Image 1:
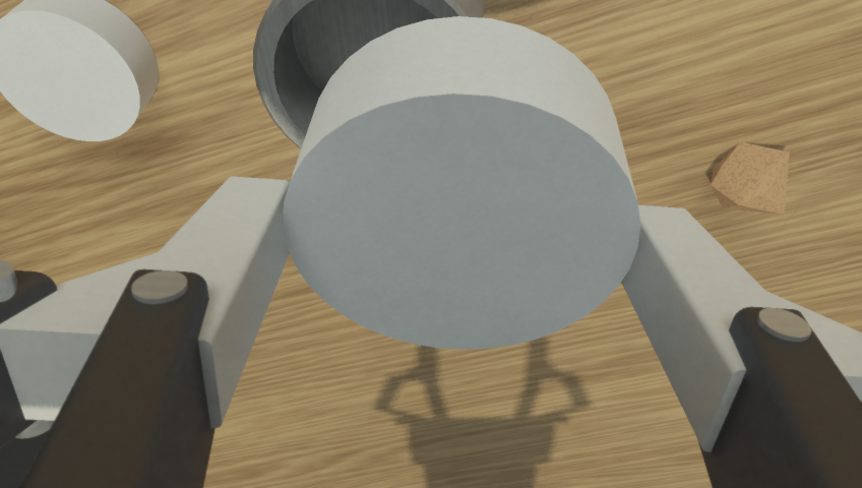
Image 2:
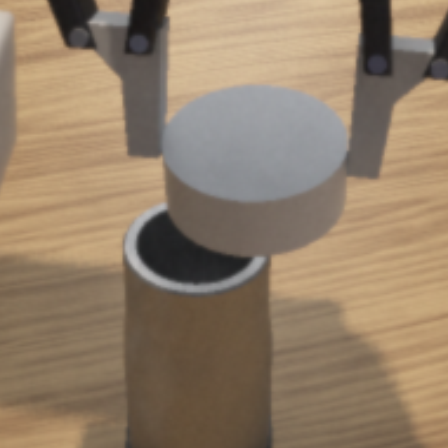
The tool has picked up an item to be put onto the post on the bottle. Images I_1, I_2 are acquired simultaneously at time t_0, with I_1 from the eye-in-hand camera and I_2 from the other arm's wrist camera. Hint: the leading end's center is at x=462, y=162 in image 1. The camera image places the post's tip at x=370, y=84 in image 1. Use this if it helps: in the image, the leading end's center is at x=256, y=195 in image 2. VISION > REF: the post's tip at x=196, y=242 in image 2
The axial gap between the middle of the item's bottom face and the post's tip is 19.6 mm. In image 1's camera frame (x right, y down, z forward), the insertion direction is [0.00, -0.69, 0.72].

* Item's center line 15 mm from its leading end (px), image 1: x=459, y=229
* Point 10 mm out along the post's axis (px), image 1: x=365, y=114
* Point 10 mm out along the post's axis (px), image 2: x=196, y=214
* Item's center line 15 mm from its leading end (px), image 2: x=255, y=150
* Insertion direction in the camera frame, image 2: [-0.04, 0.80, 0.59]
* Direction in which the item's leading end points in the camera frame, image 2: [0.00, 0.78, 0.62]
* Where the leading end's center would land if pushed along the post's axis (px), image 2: x=254, y=251
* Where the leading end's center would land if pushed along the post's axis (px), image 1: x=460, y=97
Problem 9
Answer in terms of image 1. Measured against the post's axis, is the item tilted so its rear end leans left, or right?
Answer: Left
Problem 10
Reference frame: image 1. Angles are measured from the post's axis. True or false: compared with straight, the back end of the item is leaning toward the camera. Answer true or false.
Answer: false
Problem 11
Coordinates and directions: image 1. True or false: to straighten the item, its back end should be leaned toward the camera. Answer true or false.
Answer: true
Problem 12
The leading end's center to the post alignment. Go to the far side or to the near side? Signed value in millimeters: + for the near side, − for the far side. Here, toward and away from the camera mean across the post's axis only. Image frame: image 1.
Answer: 1.0
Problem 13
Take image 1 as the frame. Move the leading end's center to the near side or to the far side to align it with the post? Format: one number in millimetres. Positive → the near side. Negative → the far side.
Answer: 1.0
